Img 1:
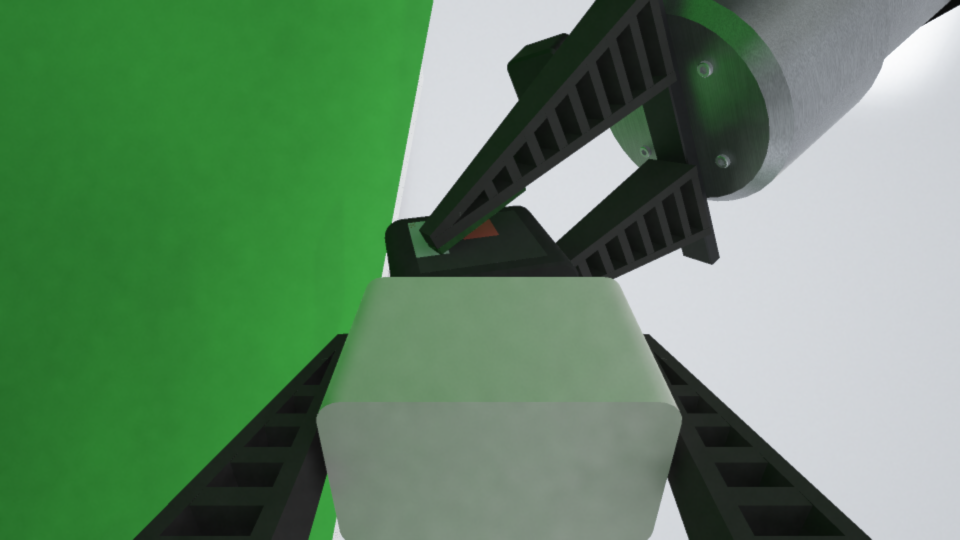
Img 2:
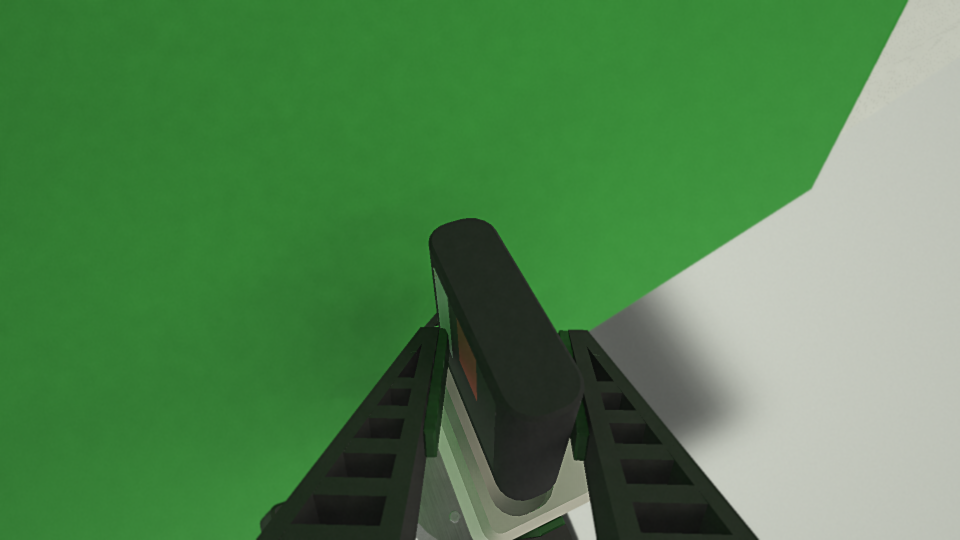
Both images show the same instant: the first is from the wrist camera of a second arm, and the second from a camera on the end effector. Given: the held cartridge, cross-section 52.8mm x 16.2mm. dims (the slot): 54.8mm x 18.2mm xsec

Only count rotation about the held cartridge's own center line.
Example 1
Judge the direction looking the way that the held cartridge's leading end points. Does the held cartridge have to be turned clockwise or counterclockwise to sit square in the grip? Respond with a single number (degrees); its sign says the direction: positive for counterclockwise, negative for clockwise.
-23

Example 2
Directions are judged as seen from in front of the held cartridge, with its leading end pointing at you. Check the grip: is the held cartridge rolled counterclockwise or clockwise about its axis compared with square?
Clockwise

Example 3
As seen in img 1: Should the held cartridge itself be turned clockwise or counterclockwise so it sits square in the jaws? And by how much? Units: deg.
23 degrees counterclockwise
